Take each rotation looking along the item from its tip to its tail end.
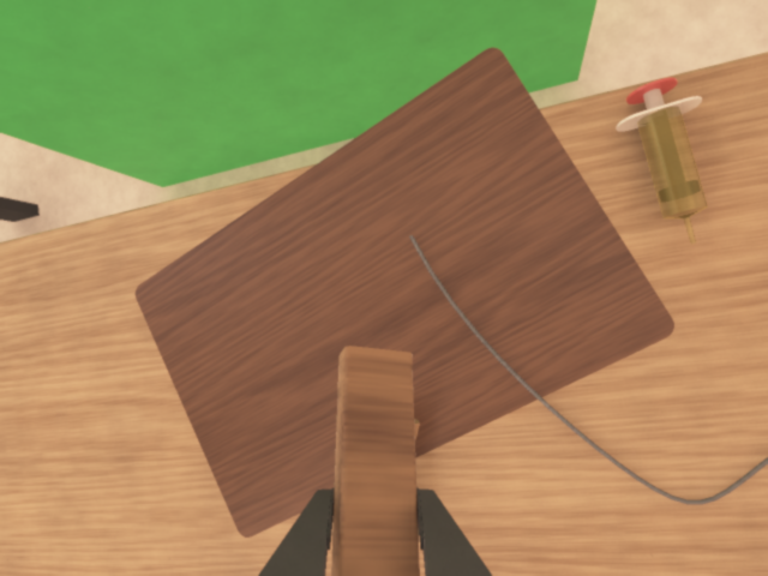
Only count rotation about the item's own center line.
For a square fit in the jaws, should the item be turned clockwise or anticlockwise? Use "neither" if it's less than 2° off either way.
Clockwise

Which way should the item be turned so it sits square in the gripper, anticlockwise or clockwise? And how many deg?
Clockwise, 16°
